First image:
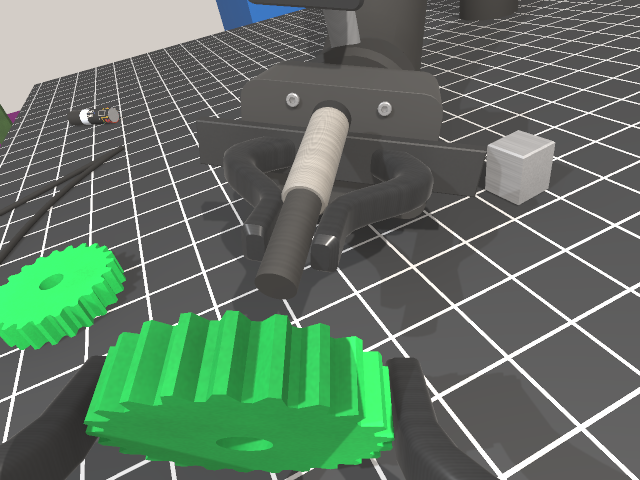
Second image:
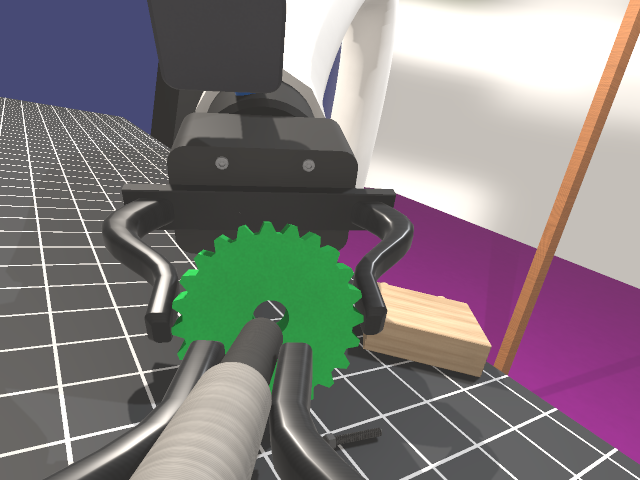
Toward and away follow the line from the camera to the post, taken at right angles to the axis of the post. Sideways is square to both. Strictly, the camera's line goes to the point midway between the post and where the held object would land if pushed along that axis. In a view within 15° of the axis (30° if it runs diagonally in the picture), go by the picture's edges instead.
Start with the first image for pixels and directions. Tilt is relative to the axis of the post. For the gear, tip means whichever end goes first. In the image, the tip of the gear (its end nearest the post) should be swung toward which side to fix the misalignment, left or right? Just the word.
right
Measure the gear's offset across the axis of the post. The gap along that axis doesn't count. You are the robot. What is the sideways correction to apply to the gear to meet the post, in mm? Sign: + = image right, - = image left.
-1.2 mm
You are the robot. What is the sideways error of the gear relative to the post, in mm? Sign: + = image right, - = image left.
+1.2 mm
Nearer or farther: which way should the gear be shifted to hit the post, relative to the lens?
Nearer
